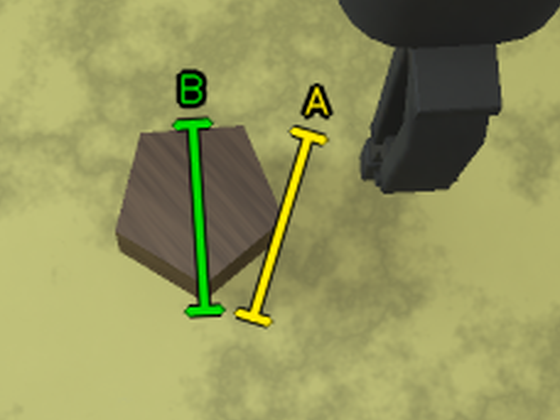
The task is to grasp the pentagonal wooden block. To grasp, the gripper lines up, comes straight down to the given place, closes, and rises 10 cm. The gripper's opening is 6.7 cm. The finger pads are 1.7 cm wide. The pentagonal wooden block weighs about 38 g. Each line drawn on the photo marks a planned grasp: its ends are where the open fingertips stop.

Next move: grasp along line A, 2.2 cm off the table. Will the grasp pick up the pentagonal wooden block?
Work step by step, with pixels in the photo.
Open fingertips: (253, 317) and (308, 135)
Way in: clear.
The fingers overlap it by 0.7 cm from their tips.
They only catch its edge, so the first finger pushes it aside.
Answer: No
